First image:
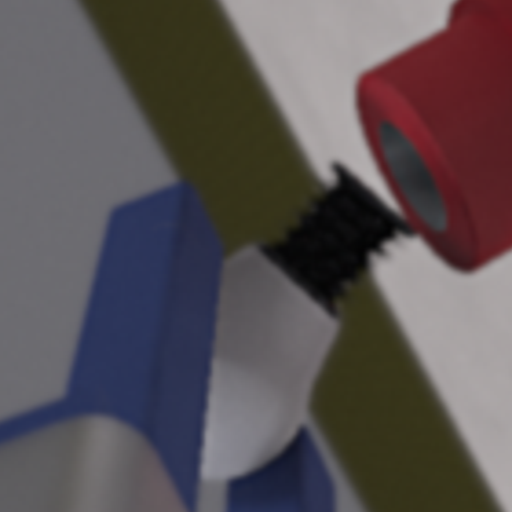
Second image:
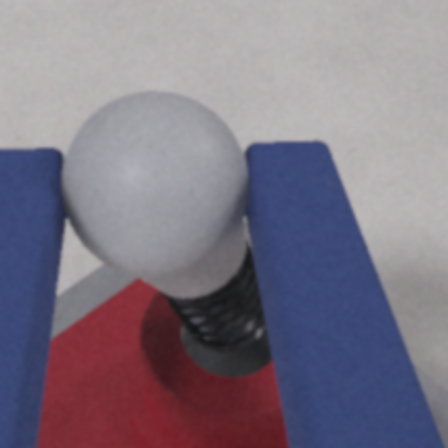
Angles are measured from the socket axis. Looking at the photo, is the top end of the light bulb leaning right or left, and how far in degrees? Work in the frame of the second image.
Left, 22°

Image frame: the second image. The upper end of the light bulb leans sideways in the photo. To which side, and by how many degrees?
Left, 22°
